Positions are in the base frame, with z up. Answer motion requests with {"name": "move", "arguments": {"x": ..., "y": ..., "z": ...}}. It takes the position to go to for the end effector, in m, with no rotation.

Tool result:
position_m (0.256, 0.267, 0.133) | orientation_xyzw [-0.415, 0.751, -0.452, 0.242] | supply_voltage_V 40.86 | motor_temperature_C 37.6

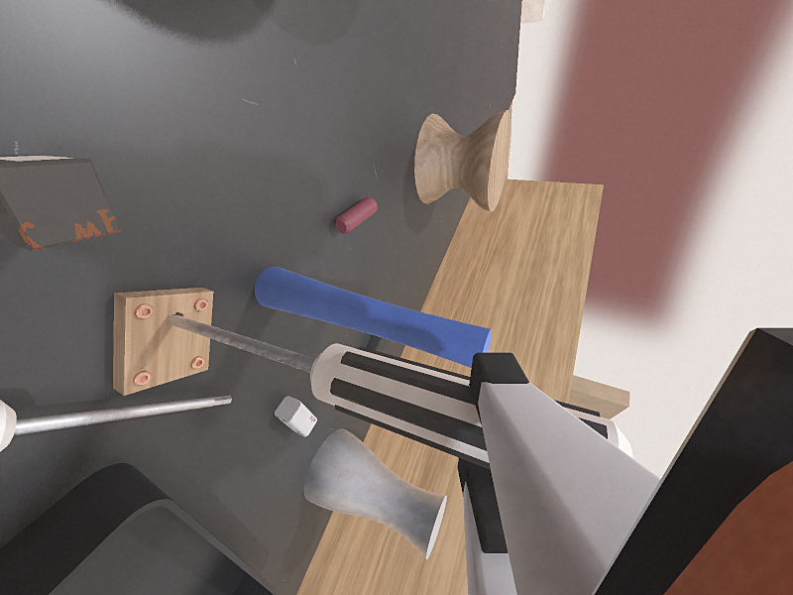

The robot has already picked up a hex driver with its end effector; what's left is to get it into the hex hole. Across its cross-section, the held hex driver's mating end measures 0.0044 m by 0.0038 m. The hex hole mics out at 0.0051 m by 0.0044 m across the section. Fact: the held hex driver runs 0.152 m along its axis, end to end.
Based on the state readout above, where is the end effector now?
(0.256, 0.267, 0.133)

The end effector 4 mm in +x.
{"name": "move", "arguments": {"x": 0.260, "y": 0.267, "z": 0.133}}

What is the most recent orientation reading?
[-0.415, 0.751, -0.452, 0.242]

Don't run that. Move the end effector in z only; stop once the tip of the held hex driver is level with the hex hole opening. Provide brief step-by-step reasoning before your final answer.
Now at (0.256, 0.267, 0.133)
Move by (0.000, 0.000, -0.001)
x: 0.256 + 0.000 = 0.256
y: 0.267 + 0.000 = 0.267
z: 0.133 - 0.001 = 0.132
=> {"name": "move", "arguments": {"x": 0.256, "y": 0.267, "z": 0.132}}
